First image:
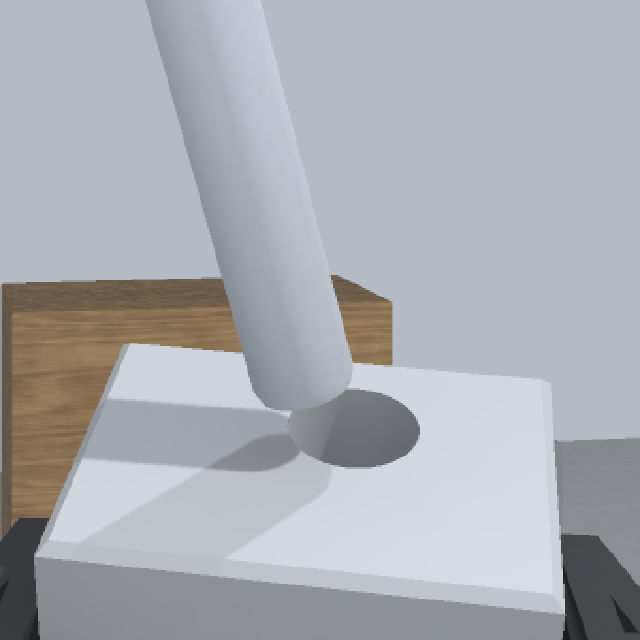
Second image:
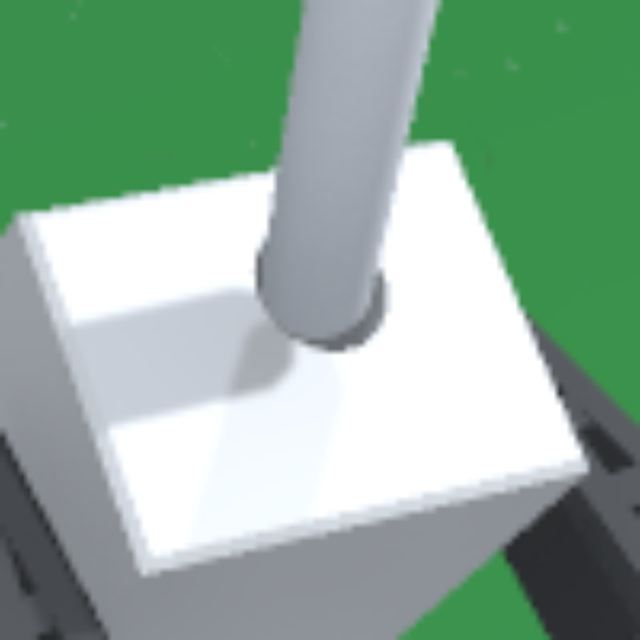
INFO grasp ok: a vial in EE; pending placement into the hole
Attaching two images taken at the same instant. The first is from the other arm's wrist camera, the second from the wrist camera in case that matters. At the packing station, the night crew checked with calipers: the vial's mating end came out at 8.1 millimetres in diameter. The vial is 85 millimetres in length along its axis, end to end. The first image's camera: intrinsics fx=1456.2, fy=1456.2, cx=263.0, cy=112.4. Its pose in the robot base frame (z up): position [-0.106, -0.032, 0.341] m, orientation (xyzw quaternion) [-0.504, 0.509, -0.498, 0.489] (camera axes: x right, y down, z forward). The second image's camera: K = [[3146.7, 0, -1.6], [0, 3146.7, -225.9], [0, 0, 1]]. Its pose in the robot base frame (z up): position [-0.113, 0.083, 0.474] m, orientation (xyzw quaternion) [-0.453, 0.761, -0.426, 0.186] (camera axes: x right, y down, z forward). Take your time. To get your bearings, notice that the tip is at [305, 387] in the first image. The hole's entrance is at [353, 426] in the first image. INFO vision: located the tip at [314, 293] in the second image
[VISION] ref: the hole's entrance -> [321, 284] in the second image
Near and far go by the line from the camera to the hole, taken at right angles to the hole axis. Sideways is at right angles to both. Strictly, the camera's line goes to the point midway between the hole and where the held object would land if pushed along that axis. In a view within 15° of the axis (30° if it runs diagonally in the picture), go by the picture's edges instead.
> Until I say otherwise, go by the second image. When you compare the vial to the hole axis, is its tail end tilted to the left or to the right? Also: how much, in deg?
13° left
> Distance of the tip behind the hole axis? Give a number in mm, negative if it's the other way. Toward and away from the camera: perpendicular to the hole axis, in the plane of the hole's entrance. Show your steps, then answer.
The second image: tip at [314, 293], hole at [321, 284]
The first image: tip at [305, 387], hole at [353, 426]
Let g be the gap along the axis, d the offset away from the second image's camera, and s the offset to the right in the second image
s ≈ 0.0 mm
In the second image it looks -0.8 mm out along the axis: 0.57 g + 0.82 d = -0.8
In the first image it looks 2.8 mm out along the axis: 0.81 g + 0.28 d - 0.51 s = 2.8
Solving: g = 5.0 mm, d = -4.4 mm
Answer: -4.4
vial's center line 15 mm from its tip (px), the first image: [259, 212]
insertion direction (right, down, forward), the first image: [-0.01, 0.92, 0.40]
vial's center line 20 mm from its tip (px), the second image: [340, 159]
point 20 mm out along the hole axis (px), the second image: [428, 162]
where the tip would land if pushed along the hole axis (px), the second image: [289, 321]
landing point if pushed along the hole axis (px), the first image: [304, 439]
